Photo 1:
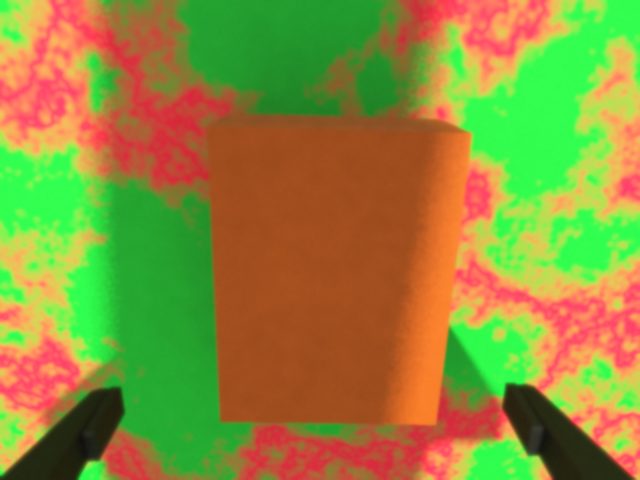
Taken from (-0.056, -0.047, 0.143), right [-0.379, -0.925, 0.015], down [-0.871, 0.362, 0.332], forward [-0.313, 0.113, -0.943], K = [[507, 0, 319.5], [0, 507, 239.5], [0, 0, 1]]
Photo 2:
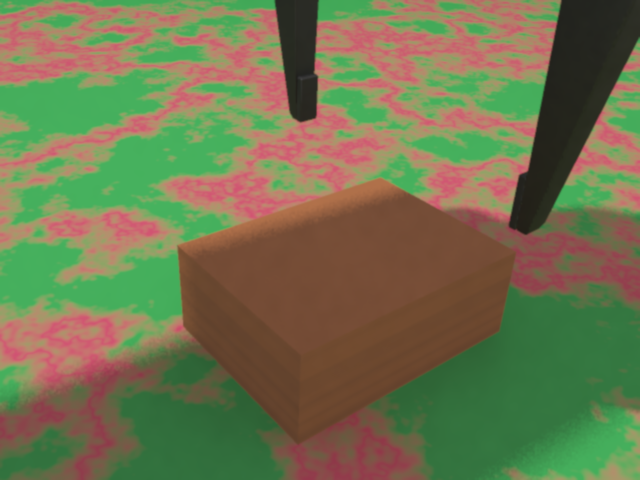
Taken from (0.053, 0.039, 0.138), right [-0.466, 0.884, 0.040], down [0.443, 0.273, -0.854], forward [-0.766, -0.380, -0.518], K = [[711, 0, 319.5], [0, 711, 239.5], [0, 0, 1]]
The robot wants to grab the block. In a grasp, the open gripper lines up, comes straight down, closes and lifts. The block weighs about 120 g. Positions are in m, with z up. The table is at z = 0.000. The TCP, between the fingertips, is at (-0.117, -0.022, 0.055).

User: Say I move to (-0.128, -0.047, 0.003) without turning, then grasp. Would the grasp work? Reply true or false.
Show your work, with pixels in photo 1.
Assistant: Open fingertips: (274, 294) and (531, 292)
Their height above the table: 0.003 m
Way in: a finger hits the block at (260, 349).
Answer: false

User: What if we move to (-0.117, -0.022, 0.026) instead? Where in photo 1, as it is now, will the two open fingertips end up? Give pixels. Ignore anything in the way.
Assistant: (165, 330) and (466, 327)

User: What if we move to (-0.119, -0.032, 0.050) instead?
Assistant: (178, 376) and (544, 372)

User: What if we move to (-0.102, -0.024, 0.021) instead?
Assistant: (149, 271) and (451, 269)
